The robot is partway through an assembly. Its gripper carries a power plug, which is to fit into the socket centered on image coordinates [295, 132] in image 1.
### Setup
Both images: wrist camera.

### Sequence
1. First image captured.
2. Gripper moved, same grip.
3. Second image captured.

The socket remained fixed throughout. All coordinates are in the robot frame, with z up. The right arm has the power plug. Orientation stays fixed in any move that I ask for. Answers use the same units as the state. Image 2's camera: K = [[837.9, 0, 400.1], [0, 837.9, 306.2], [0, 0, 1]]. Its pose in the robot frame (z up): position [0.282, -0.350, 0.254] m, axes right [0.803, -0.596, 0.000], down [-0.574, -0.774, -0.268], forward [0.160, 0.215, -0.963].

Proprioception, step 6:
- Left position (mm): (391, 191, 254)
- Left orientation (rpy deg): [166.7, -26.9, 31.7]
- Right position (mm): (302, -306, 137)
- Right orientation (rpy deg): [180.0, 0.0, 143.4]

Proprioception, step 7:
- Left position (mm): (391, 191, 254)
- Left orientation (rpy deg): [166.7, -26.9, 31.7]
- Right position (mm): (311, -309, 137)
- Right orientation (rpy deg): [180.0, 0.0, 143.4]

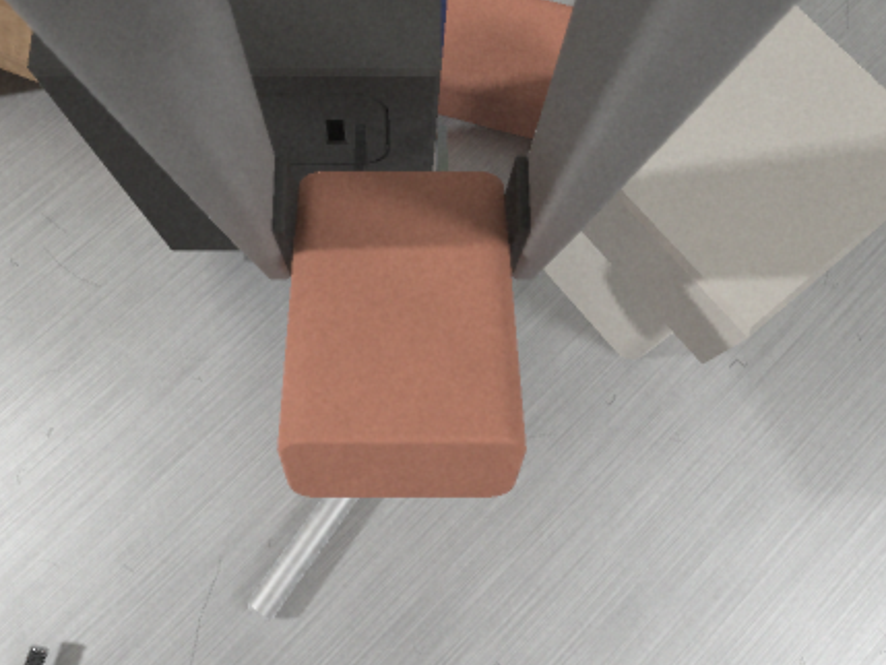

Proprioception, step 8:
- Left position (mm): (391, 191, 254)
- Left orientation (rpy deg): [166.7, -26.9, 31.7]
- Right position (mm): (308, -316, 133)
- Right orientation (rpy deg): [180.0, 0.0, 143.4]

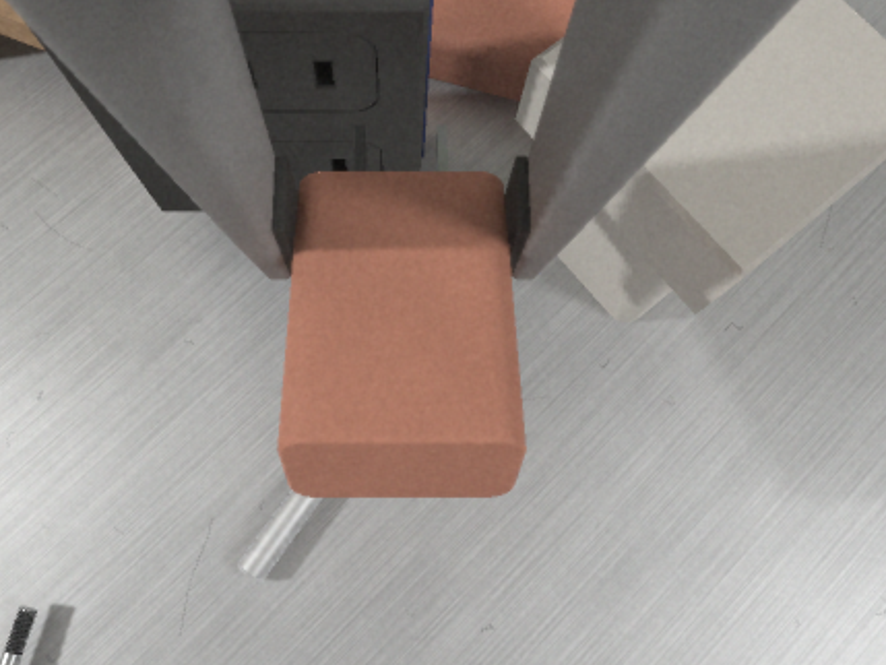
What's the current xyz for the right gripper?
(308, -316, 133)

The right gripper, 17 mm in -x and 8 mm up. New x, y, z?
(291, -316, 141)
